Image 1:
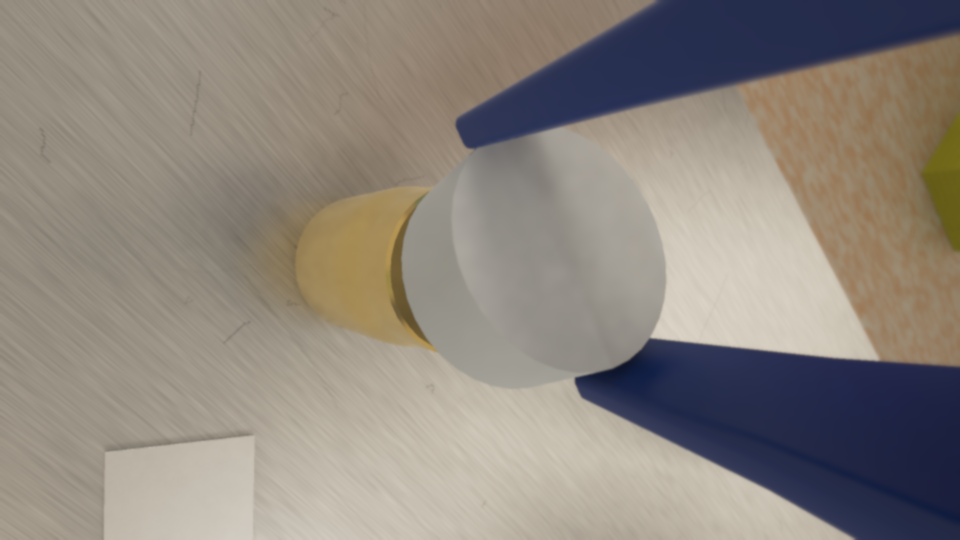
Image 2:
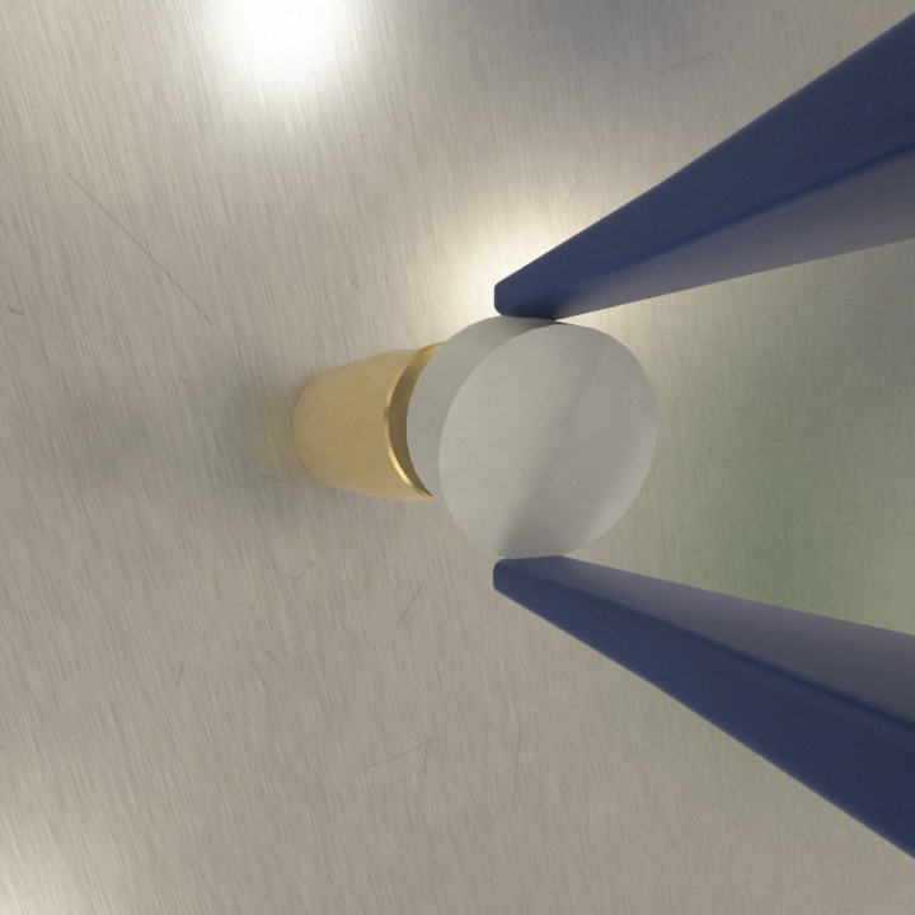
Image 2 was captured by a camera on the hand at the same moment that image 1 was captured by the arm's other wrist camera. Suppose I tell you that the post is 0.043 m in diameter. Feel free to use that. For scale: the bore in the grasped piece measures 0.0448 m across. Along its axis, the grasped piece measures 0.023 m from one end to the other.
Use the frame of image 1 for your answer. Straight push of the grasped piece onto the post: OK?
No. Tilt the grasped piece's back end 18° toward the bottom of the picture, pivoting on its leading end. Move the grasped piece 0.8 mm toward the top of the picture and 1.2 mm to the far side. Then slide it straight on.
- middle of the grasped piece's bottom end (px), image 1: (506, 275)
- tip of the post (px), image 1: (469, 269)
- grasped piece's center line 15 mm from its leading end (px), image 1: (545, 254)
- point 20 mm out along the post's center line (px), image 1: (513, 272)
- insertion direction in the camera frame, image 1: [-0.50, -0.03, 0.86]
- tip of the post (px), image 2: (461, 423)
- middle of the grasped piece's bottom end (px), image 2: (507, 421)
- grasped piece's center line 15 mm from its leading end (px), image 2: (536, 438)
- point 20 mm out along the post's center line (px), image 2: (505, 421)
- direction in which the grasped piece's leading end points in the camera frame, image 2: [-0.35, -0.30, 0.89]
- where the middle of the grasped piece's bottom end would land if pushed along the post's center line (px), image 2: (465, 423)
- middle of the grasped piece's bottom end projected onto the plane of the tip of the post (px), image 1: (464, 272)
